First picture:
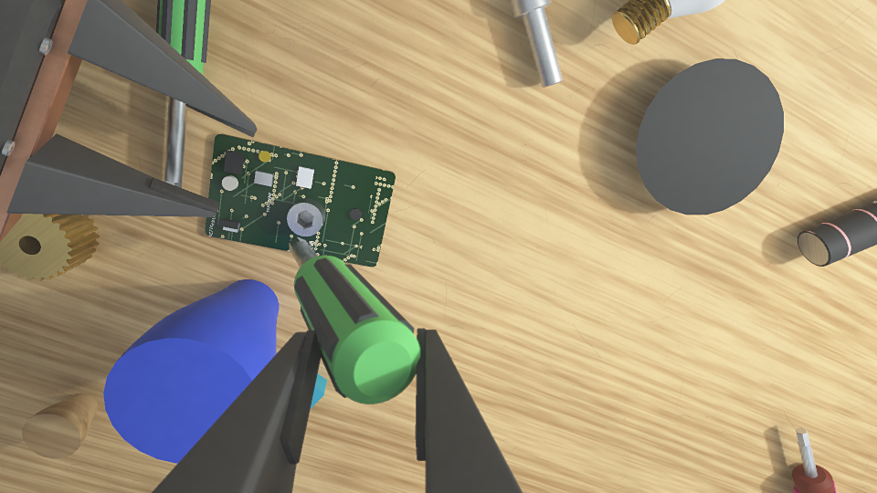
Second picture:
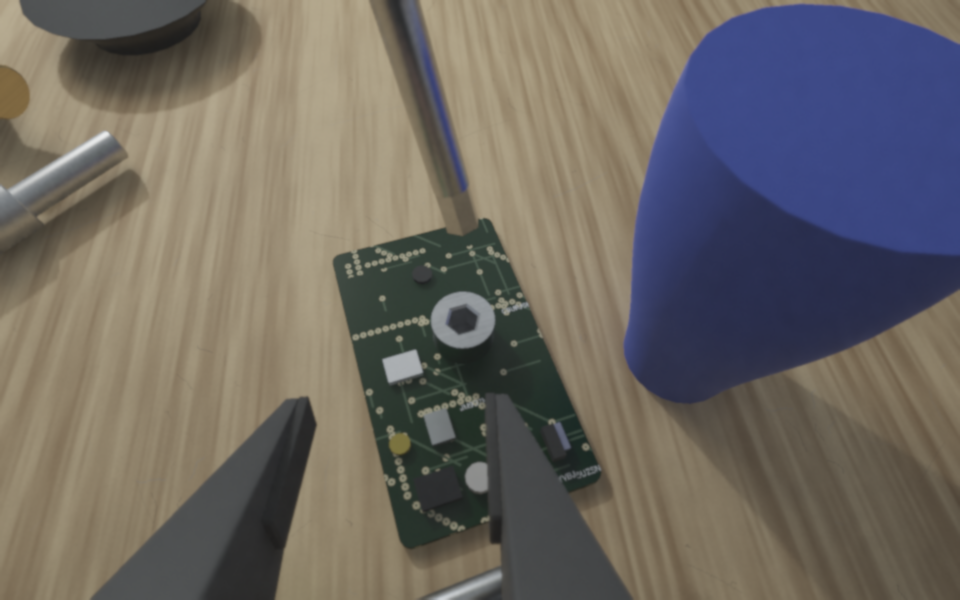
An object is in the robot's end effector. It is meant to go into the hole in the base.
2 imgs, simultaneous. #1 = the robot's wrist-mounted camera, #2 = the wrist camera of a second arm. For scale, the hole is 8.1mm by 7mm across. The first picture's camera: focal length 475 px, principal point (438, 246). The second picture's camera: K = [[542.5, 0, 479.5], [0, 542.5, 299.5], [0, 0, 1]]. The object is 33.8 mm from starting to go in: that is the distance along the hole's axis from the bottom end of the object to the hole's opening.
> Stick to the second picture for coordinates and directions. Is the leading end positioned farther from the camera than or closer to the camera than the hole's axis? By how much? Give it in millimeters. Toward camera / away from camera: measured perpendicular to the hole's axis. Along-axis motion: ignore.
3.5 mm farther
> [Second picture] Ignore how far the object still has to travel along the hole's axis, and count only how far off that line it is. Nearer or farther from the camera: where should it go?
nearer
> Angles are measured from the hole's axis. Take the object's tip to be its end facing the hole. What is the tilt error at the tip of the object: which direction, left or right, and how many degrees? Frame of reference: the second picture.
Right, 13°
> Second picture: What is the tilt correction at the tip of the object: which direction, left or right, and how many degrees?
Left, 13°
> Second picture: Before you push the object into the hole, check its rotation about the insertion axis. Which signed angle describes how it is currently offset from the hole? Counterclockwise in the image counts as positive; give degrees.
+14°
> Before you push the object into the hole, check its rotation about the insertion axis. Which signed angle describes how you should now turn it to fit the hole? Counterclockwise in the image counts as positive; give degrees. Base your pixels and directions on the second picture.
-14°
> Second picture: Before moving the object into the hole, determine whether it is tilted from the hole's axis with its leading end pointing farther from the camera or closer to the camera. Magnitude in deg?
14° closer
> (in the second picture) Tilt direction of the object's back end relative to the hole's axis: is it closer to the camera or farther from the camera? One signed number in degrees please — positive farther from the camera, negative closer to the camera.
14
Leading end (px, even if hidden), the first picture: (297, 245)
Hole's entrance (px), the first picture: (304, 219)
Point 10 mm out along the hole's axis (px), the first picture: (300, 225)
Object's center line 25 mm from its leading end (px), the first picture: (307, 259)
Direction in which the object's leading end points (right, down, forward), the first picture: [-0.40, -0.20, 0.89]
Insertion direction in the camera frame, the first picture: [-0.09, -0.30, 0.95]
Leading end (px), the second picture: (463, 226)
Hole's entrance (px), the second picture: (463, 319)
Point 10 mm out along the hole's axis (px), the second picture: (462, 299)
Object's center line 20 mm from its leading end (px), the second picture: (437, 140)
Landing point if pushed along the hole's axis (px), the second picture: (464, 307)
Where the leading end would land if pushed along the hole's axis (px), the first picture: (311, 224)
